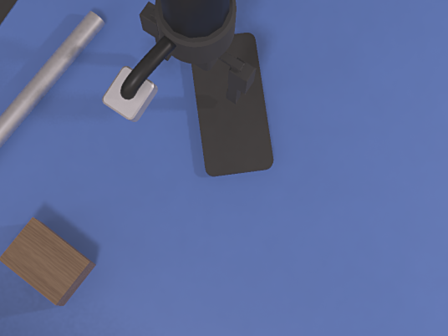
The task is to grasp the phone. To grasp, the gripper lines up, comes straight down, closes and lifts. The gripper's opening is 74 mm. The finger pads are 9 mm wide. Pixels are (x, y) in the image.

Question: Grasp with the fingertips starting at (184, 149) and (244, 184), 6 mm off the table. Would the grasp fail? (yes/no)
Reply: yes
